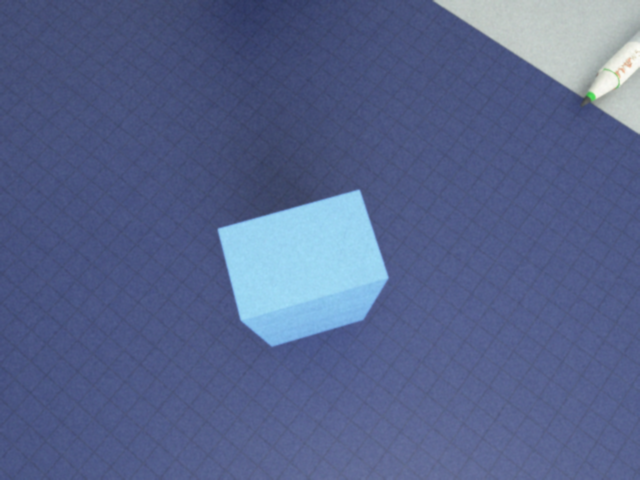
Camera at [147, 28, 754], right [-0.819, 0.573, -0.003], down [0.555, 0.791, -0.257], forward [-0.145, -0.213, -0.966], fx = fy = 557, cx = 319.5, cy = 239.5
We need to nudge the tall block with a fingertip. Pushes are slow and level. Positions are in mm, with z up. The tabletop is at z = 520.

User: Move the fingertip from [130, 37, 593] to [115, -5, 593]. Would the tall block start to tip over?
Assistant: Yes.
